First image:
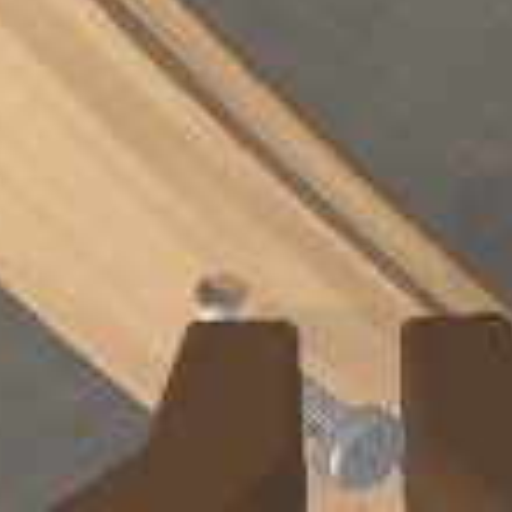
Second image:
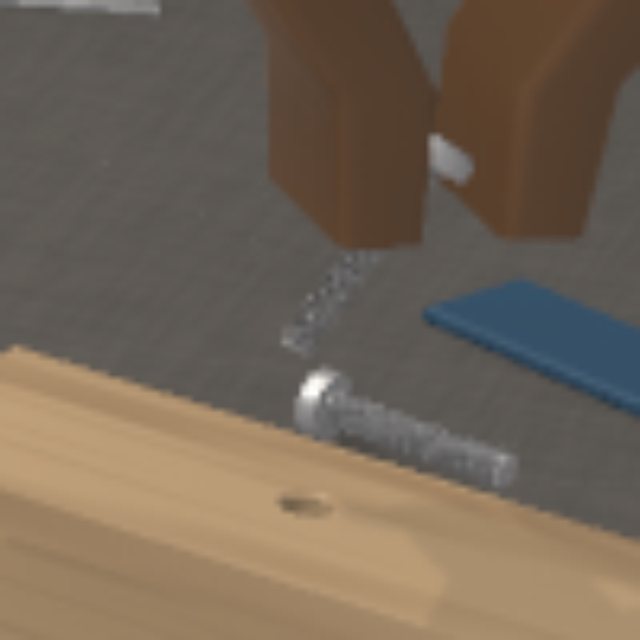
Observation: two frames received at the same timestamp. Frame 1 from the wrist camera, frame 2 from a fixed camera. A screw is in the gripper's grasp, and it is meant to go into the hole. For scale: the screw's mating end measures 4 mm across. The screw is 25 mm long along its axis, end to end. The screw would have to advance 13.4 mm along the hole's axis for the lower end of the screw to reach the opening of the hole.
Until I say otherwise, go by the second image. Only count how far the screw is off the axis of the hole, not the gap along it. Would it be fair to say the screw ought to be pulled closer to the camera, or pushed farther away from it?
pulled
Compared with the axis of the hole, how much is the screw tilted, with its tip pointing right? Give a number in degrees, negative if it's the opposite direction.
-29
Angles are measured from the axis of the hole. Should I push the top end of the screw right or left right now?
Left
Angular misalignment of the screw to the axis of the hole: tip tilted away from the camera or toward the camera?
Toward
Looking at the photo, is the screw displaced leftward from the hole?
Yes
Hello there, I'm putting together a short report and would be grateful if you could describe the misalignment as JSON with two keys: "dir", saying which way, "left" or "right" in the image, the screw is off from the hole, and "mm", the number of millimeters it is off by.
{"dir": "left", "mm": 3}
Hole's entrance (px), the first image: [224, 296]
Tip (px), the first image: [210, 320]
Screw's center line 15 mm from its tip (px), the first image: [301, 398]
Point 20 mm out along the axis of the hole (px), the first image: [210, 420]
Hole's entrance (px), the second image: [308, 503]
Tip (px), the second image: [295, 348]
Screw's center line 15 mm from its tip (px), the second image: [385, 223]
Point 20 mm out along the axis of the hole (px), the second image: [330, 315]
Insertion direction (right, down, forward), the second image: [-0.06, 0.92, 0.38]
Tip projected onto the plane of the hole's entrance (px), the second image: [281, 473]
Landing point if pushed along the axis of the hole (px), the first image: [220, 241]
